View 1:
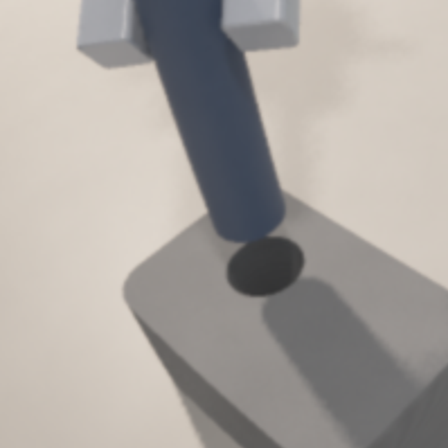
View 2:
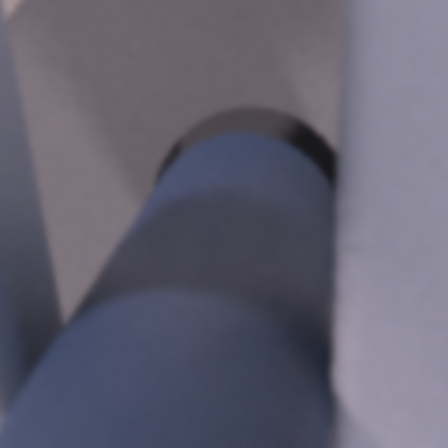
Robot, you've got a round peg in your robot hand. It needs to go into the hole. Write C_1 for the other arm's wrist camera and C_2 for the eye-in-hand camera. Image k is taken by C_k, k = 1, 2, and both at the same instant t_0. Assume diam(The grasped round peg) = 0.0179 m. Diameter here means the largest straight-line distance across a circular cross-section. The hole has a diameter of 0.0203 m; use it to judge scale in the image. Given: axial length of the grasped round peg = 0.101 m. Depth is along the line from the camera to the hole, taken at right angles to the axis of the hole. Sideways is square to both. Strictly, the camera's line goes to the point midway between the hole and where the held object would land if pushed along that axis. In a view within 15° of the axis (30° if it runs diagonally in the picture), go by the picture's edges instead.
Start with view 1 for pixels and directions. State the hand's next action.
It's lined up and straight, so push it straight in.
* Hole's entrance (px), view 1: [265, 265]
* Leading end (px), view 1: [249, 215]
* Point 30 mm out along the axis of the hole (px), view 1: [234, 173]
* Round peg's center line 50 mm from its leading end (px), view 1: [191, 27]
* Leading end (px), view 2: [244, 240]
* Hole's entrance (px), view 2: [253, 219]
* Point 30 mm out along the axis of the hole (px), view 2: [235, 281]
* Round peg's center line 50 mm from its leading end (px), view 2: [198, 379]
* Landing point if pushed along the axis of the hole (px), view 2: [253, 209]
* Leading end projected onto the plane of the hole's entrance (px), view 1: [265, 262]
